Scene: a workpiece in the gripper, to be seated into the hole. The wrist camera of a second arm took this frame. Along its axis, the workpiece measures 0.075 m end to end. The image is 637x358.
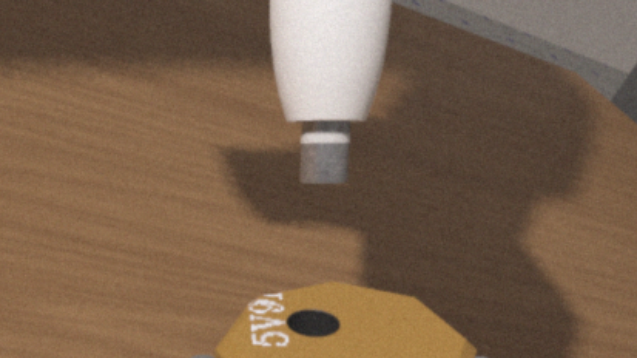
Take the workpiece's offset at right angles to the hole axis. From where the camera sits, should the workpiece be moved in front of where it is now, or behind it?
in front
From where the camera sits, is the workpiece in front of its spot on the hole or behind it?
behind
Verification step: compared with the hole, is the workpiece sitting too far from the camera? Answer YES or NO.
YES
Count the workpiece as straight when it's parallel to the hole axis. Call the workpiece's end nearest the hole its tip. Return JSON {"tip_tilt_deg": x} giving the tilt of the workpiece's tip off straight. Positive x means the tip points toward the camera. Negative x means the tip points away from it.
{"tip_tilt_deg": 20}
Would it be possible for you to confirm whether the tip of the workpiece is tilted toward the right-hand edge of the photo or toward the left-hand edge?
It is tilted toward the right-hand edge.
